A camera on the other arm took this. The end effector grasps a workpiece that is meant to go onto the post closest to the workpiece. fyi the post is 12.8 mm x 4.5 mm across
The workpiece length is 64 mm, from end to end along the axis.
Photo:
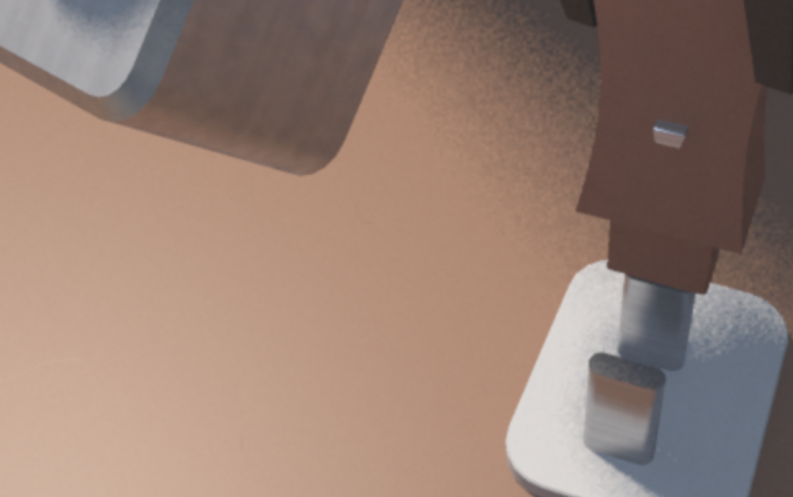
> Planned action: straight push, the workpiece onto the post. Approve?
Yes. It's lined up and straight, so slide it straight on.
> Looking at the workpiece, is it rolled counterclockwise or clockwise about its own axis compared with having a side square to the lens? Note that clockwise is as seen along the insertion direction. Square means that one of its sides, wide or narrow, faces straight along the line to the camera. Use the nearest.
clockwise
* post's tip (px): [661, 276]
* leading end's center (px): [662, 263]
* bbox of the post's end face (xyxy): [624, 260, 697, 293]
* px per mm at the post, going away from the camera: 4.5
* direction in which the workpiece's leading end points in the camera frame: [0.00, 0.68, 0.73]
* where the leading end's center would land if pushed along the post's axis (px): [660, 276]
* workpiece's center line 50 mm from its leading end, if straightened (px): [694, 29]
